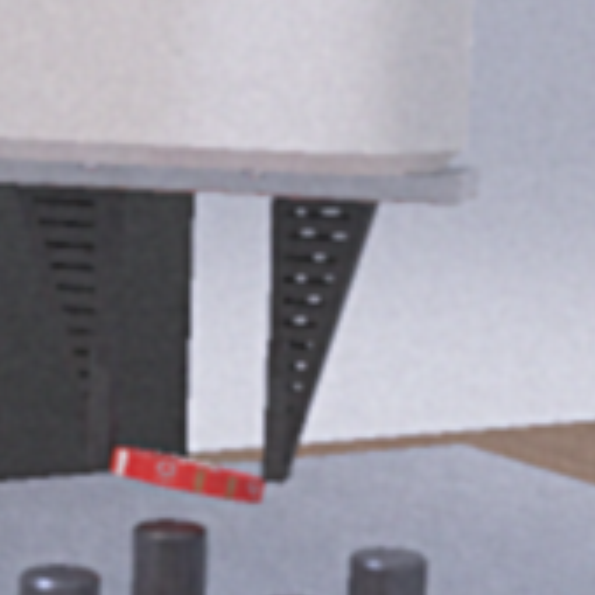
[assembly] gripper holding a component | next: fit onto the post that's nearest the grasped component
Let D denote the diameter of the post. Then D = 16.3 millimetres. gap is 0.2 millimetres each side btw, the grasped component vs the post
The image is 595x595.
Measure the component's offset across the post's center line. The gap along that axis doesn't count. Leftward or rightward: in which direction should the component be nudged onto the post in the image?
Leftward
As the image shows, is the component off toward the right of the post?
Yes
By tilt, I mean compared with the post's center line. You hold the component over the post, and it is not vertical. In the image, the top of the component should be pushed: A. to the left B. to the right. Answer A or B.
A
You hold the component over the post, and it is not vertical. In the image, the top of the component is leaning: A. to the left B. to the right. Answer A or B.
B
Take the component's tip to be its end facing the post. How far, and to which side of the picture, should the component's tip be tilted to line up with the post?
10.5° to the right
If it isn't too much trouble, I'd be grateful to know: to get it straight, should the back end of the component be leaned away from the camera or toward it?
Toward
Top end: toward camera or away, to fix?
toward
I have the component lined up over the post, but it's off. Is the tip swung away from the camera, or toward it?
Toward the camera.
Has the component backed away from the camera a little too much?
Yes
